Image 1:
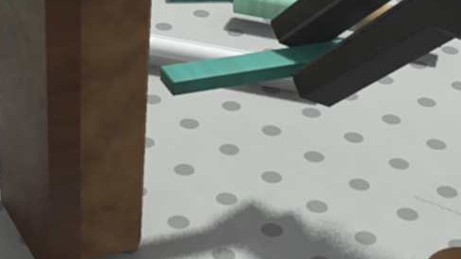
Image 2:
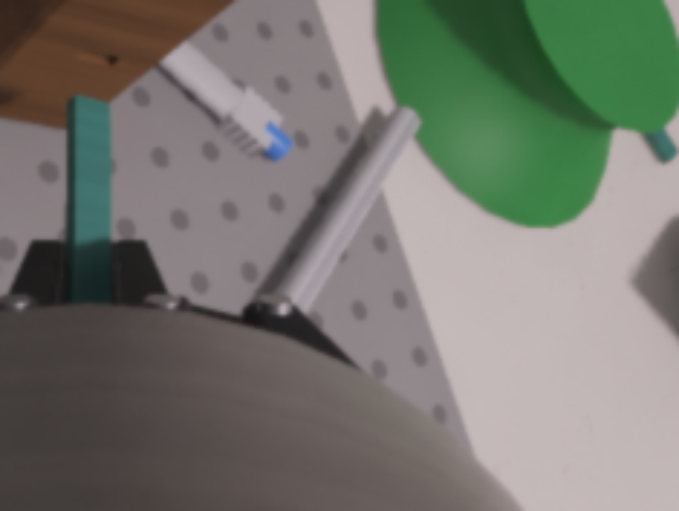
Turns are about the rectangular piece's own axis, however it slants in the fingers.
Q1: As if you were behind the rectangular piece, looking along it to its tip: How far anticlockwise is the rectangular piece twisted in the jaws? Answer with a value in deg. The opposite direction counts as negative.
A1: -31
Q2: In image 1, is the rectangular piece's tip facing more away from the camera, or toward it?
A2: Toward
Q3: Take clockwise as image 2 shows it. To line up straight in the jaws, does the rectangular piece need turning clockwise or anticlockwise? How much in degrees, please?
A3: Anticlockwise, 31°
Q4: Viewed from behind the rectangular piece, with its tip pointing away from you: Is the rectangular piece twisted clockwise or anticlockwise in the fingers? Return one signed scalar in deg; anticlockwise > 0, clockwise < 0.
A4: -31
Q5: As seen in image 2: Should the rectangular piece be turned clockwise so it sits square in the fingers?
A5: No
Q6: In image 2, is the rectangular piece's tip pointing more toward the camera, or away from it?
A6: Away
